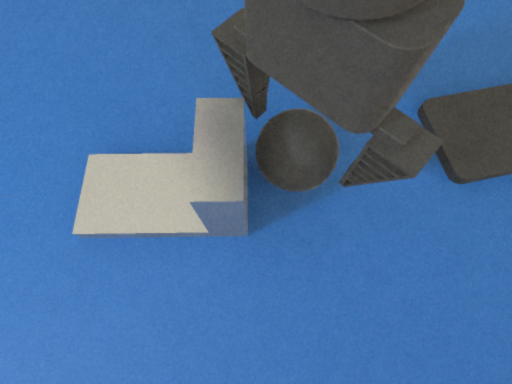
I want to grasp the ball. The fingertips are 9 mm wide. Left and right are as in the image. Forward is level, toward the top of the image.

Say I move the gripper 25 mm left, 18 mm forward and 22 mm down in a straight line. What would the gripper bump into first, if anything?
The ball
